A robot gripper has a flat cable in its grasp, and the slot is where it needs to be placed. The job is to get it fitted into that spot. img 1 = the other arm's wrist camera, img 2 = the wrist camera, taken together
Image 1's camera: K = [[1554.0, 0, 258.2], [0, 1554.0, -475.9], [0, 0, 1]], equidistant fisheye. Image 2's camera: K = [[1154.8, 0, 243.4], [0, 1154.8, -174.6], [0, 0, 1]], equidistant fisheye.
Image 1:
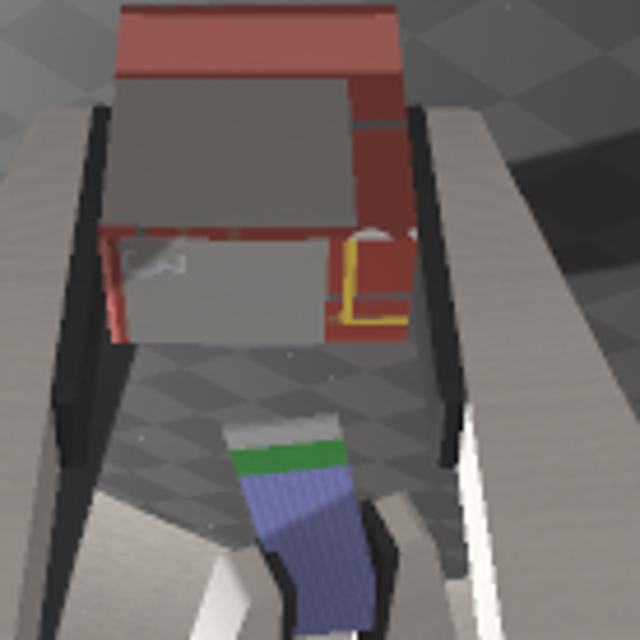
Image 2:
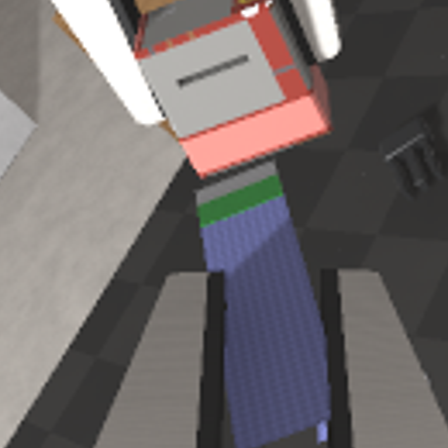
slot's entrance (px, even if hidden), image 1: [244, 276]
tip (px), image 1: [280, 422]
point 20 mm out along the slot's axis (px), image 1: [246, 391]
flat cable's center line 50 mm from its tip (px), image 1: [334, 614]
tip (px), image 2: [235, 178]
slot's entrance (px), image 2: [213, 71]
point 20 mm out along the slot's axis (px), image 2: [208, 133]
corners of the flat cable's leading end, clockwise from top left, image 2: [195, 191], [273, 160], [275, 164], [197, 195]
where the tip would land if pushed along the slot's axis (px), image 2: [239, 77]
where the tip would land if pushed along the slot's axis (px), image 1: [283, 253]
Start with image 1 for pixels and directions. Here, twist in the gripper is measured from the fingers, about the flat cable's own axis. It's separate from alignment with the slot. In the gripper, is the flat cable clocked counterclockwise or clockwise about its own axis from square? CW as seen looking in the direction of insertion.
counterclockwise
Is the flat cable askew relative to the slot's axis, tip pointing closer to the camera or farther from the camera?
farther
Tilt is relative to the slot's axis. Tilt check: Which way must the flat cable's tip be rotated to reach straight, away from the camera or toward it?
The tip must be rotated 2° toward the camera.
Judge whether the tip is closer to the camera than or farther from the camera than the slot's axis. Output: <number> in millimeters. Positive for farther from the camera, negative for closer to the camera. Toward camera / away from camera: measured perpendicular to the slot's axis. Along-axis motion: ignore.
2.7
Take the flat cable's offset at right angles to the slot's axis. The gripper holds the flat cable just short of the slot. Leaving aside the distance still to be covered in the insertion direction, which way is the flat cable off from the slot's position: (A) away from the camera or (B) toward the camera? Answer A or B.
A
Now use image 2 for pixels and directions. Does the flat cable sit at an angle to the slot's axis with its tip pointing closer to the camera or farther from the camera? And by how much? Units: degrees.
farther, 5°
